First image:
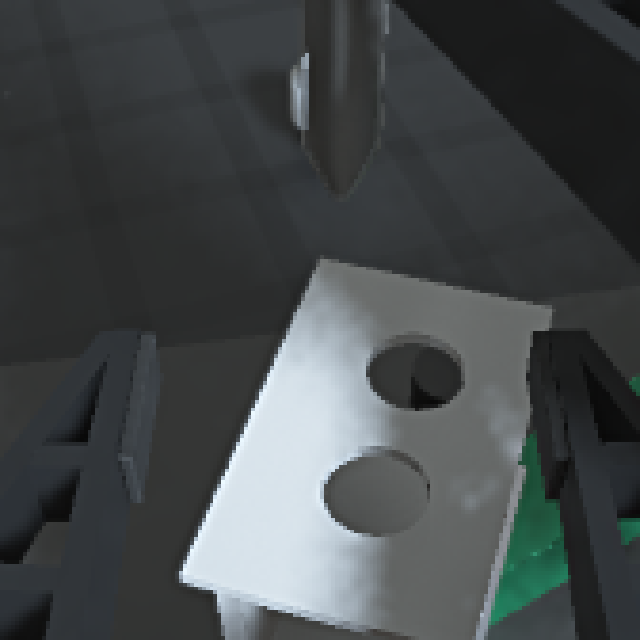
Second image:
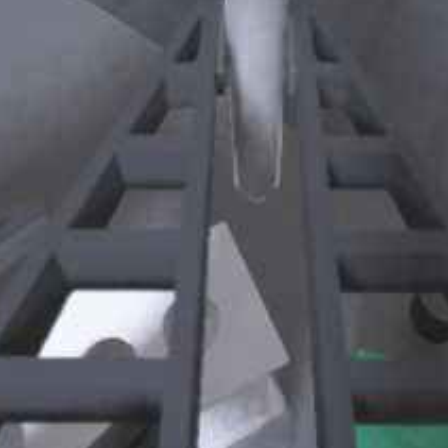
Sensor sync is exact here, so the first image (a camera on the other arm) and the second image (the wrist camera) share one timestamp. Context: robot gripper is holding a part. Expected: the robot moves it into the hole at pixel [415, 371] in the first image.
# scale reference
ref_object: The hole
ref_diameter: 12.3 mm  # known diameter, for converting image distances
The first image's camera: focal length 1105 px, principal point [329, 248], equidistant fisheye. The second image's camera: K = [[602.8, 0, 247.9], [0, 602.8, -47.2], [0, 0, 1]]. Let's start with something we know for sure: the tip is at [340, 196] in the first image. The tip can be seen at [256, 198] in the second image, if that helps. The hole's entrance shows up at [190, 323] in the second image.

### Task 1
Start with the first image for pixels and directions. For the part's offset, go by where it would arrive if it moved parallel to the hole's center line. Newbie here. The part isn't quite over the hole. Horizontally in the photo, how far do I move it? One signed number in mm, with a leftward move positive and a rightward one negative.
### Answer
-11 mm

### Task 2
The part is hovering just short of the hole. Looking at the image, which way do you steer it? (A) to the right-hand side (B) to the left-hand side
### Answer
A

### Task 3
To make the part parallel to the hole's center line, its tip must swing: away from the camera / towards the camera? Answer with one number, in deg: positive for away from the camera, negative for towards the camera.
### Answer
0.0

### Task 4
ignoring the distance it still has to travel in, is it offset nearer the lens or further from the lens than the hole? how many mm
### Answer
further from the lens, 27 mm

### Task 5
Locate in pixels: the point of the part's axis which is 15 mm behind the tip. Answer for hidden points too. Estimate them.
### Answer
[341, 108]

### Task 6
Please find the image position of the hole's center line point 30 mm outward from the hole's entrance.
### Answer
[432, 184]

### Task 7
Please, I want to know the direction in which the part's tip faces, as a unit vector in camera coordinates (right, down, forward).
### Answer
[0.00, 0.72, 0.69]

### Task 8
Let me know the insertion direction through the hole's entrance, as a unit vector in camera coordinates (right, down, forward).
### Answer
[0.00, 0.72, 0.69]

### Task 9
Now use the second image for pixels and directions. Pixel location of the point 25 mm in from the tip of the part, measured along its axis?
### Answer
[256, 137]

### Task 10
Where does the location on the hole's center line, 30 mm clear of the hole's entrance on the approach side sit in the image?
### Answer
[178, 258]

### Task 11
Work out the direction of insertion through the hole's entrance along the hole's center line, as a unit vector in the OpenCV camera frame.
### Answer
[0.01, 0.77, 0.63]

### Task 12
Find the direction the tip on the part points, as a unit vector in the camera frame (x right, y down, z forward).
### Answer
[0.01, 0.77, 0.63]

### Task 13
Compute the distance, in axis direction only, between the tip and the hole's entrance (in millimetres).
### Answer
4

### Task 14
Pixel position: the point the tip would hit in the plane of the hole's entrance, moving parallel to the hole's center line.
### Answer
[256, 206]

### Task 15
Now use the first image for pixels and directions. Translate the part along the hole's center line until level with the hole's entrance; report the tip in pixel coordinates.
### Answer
[340, 217]
